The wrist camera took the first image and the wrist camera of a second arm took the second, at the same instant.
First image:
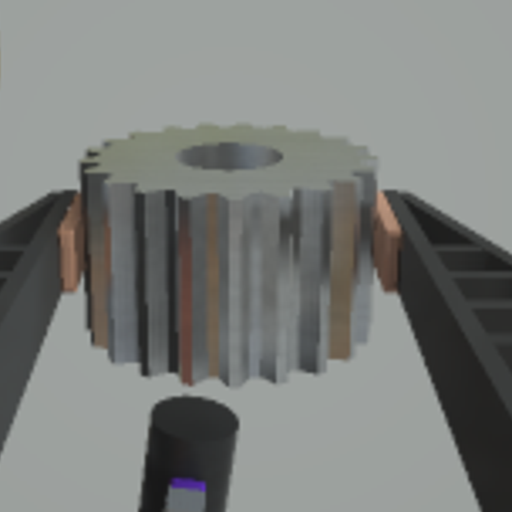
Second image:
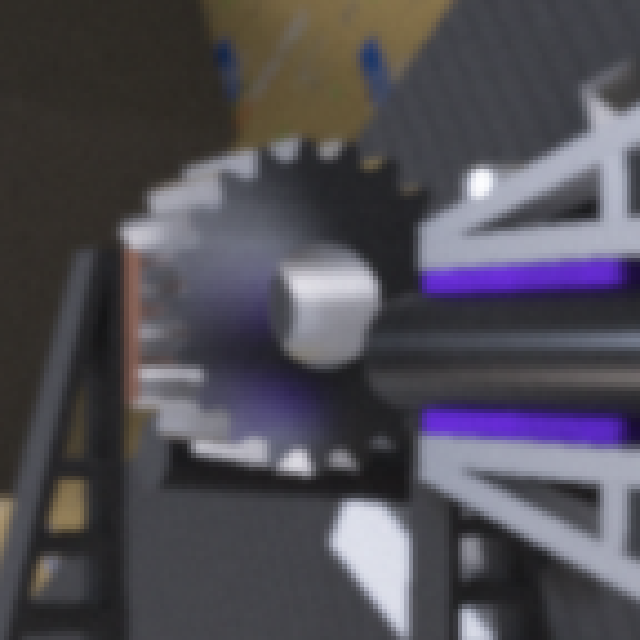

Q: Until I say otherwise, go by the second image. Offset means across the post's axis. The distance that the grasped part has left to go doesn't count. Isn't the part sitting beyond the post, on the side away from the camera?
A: No
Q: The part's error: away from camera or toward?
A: Toward the camera.
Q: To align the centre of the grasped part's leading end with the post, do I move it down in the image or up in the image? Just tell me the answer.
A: Down
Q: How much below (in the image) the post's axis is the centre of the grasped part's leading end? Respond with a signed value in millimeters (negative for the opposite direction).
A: -4.9
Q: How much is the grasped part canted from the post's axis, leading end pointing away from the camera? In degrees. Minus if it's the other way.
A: -7.7
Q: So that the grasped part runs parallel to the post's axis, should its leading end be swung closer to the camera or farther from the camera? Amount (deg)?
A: Farther, 7.7°
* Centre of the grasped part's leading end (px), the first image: (229, 321)
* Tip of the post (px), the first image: (195, 417)
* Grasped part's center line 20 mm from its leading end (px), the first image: (229, 161)
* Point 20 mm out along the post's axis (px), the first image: (216, 261)
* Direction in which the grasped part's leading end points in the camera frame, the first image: [0.00, 0.96, 0.30]
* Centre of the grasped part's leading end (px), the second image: (324, 304)
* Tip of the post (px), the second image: (407, 352)
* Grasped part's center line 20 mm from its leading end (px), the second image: (247, 309)
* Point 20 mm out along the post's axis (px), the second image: (298, 352)
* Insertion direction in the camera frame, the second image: [0.42, 0.00, -0.91]
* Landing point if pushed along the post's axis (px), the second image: (385, 302)
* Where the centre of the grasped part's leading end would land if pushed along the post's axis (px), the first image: (217, 401)
